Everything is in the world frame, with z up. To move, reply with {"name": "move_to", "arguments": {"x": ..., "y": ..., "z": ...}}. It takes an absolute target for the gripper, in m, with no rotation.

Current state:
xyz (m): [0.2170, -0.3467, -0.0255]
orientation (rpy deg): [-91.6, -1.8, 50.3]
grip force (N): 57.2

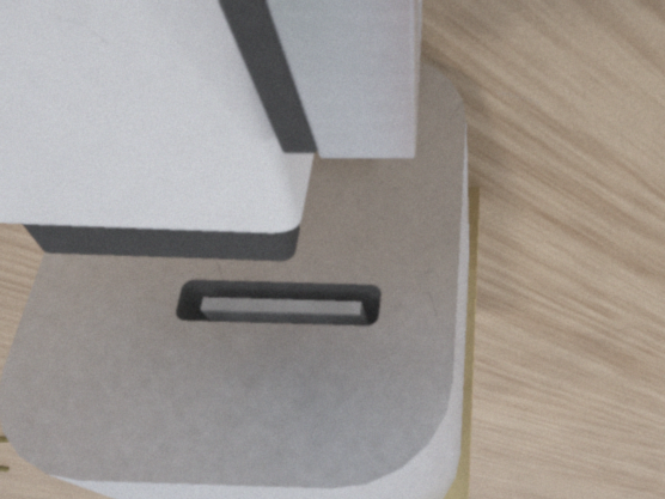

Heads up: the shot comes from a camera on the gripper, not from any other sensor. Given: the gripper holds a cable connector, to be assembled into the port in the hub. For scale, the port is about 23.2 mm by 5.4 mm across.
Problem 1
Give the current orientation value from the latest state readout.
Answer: [-91.6, -1.8, 50.3]
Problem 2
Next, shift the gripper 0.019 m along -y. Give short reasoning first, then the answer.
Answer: Now at [0.2170, -0.3467, -0.0255]
Move by [0.0000, -0.0190, 0.0000]
x: 0.2170 + 0.0000 = 0.2170
y: -0.3467 - 0.0190 = -0.3657
z: -0.0255 + 0.0000 = -0.0255
Answer: {"name": "move_to", "arguments": {"x": 0.2170, "y": -0.3657, "z": -0.0255}}
